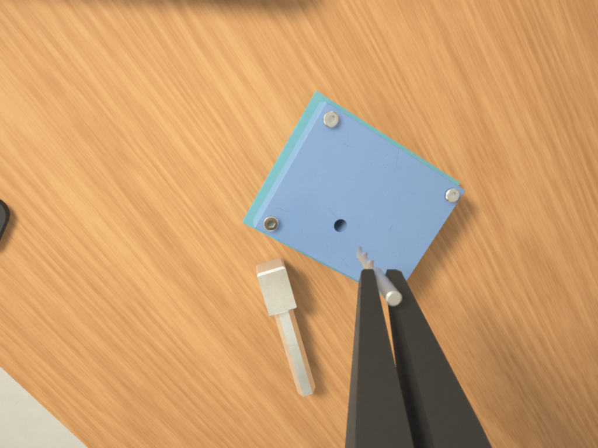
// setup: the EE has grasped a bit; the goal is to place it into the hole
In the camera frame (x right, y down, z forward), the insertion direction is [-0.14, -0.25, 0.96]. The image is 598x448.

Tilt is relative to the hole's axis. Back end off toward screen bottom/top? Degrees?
Toward screen top, 4.4°
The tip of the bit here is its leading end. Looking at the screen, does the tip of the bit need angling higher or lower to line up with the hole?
Higher
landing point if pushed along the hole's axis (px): (342, 232)
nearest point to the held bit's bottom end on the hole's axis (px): (357, 244)
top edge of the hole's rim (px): (340, 219)
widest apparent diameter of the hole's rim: 13 px
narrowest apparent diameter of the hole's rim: 13 px
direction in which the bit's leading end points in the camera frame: [-0.03, -0.18, 0.98]
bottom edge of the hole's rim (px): (340, 232)
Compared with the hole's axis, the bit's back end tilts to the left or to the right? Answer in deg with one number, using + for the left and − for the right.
+6.6
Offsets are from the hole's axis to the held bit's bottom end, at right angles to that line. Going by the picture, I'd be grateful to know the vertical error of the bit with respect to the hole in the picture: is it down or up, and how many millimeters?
Down, 3.1 mm
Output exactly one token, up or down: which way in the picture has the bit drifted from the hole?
down
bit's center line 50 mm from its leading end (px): (390, 294)
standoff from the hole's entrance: 28.8 mm
